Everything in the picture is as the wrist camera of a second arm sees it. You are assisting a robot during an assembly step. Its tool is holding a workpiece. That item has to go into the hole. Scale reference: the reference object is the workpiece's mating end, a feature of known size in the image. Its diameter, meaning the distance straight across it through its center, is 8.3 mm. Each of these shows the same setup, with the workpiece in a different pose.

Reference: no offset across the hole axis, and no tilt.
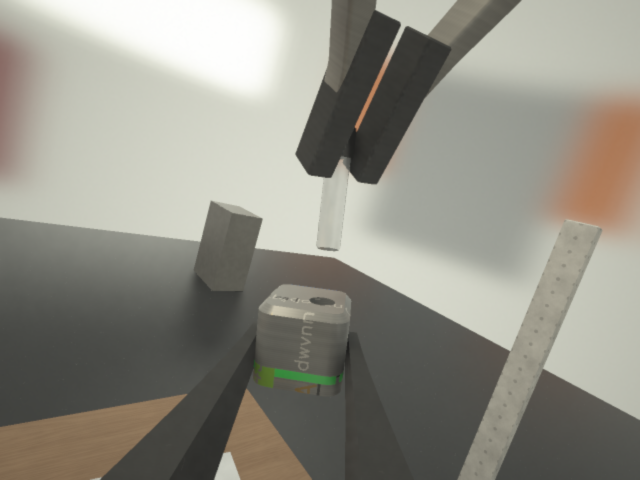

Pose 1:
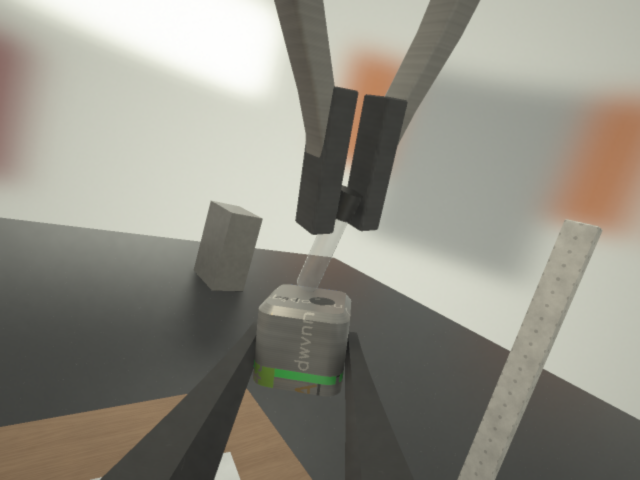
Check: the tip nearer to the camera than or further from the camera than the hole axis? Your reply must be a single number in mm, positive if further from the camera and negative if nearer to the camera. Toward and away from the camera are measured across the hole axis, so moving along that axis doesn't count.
12.0
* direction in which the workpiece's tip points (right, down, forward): [-0.38, 0.85, 0.37]

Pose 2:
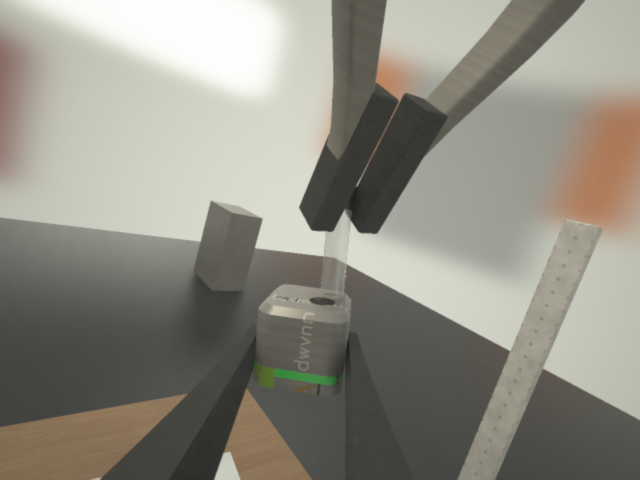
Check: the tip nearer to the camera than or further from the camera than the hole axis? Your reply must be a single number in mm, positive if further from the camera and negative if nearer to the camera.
2.0
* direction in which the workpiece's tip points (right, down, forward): [-0.09, 0.99, 0.09]

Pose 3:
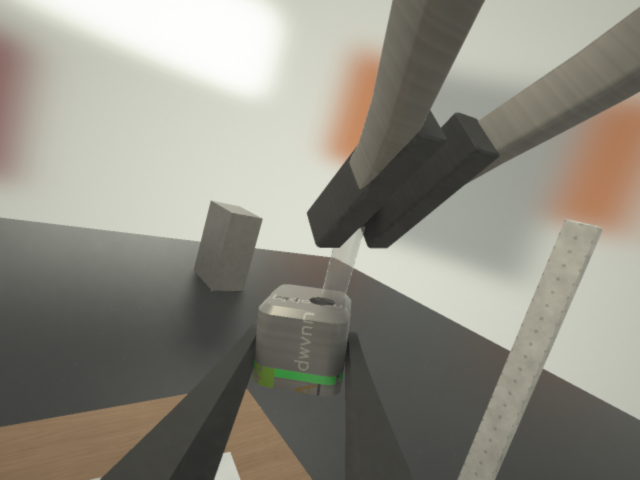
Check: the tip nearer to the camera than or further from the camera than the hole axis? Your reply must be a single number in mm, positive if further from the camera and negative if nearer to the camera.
2.0
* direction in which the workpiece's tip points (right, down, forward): [-0.19, 0.86, 0.48]

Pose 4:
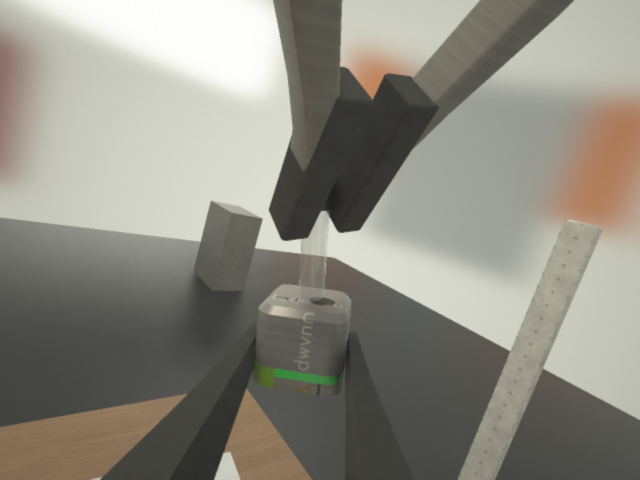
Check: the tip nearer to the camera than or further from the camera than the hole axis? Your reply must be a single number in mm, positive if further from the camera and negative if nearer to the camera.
-4.3
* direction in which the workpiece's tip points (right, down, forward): [-0.06, 0.93, 0.36]

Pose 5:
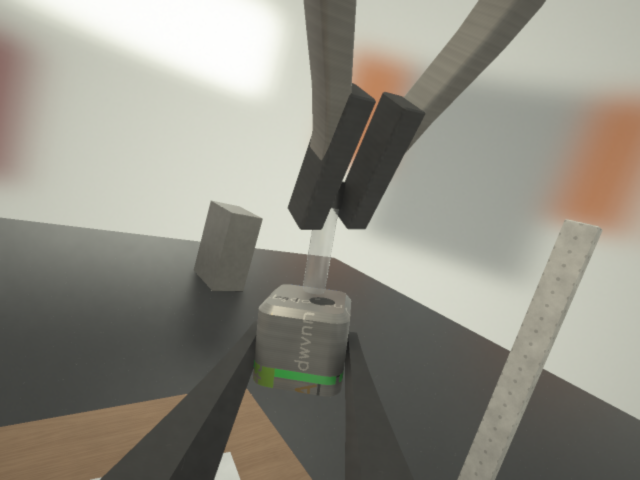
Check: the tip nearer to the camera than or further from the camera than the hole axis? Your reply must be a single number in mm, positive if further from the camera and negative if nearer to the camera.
5.5
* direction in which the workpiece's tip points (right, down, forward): [-0.16, 0.98, 0.12]

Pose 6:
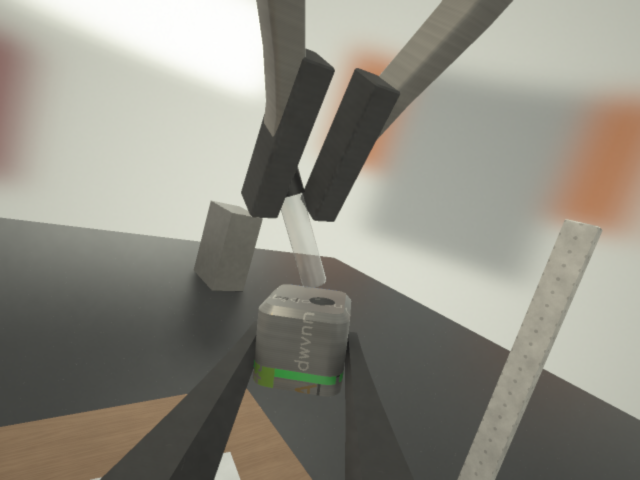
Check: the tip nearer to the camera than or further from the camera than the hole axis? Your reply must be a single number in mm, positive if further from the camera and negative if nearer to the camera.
-2.2
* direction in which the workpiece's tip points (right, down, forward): [0.26, 0.95, 0.19]

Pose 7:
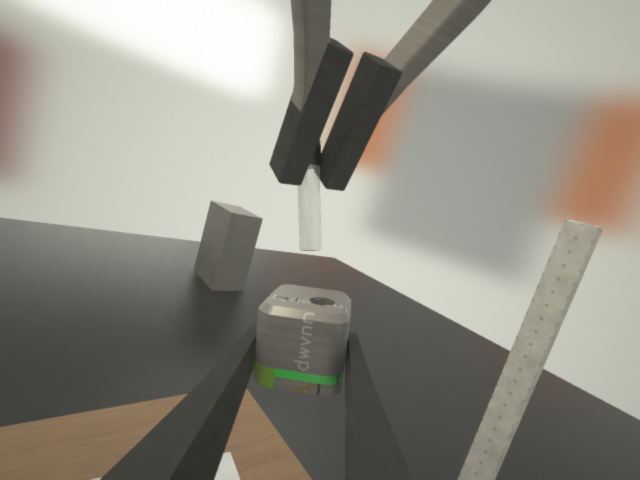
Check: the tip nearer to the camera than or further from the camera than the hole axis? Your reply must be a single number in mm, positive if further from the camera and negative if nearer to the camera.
9.6
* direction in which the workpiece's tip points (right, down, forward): [0.03, 1.00, 0.02]
